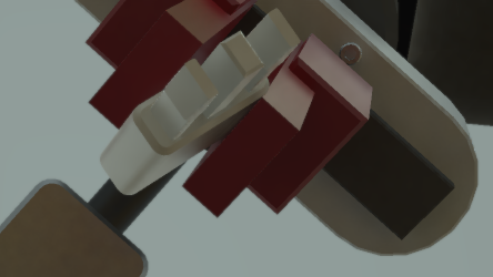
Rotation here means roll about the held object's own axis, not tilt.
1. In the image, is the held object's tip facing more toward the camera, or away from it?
Toward

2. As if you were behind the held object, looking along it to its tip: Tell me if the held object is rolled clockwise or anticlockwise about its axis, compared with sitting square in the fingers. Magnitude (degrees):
15° anticlockwise
